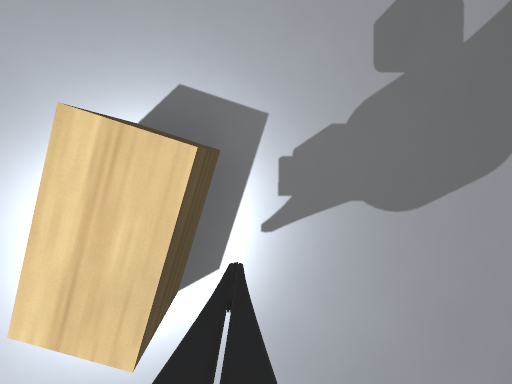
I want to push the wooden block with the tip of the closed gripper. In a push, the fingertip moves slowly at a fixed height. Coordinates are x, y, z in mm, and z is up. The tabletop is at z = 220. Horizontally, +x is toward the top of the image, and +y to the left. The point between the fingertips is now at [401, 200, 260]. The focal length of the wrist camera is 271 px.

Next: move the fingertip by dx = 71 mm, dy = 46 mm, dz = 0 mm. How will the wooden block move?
It slides, and turns counterclockwise by about 35° (seen from above).

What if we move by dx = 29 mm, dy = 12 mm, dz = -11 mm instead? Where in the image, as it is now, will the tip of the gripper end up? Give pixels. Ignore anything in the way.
[216, 210]

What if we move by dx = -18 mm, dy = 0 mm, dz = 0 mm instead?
[236, 298]
